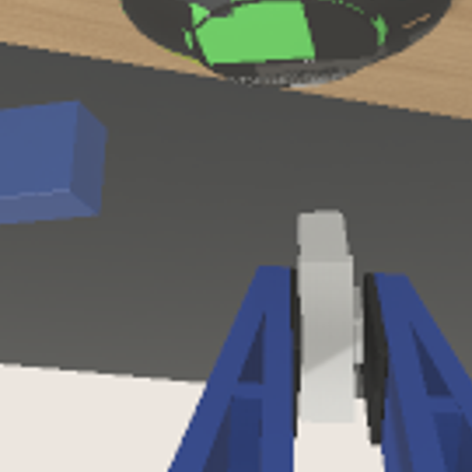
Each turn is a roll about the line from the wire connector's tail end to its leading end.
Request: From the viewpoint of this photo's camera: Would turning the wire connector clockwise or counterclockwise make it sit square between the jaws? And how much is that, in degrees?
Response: Clockwise, 4°

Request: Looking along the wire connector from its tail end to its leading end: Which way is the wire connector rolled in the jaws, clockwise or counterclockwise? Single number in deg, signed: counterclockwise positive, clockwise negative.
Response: 4
